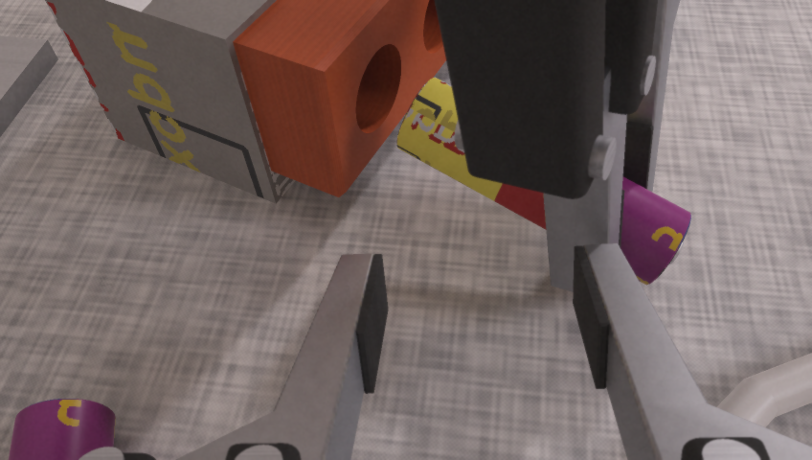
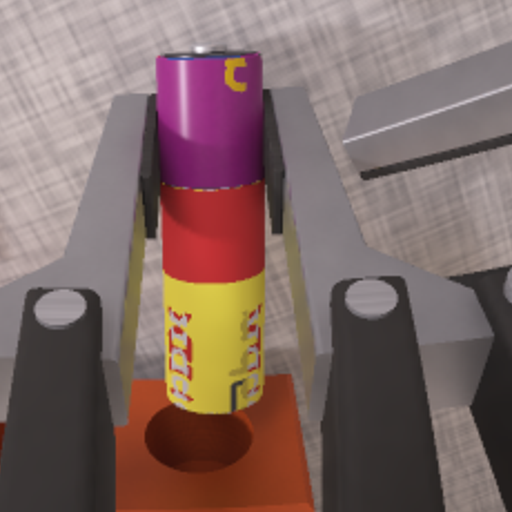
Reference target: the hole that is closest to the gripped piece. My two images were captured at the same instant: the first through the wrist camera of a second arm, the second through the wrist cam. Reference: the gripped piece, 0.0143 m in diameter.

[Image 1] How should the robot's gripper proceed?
Tilt the gripped piece's back end 10 deg up in the image and 9 deg closer to the camera, pivoting on its tip. Shift the gripped piece 2 mm up in the image and 2 mm farther from the camera. Then slide it straight in.
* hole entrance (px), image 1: (379, 89)
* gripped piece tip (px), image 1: (415, 112)
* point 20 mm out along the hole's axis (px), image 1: (477, 121)
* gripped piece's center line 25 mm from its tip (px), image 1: (538, 179)
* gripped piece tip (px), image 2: (214, 391)
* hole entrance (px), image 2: (199, 433)
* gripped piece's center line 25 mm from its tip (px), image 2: (213, 233)
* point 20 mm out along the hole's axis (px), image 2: (196, 335)
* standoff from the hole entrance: 9 mm
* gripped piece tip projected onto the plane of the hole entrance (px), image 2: (215, 432)
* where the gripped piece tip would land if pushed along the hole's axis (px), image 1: (372, 98)

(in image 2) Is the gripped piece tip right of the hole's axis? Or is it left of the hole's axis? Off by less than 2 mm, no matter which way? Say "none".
right
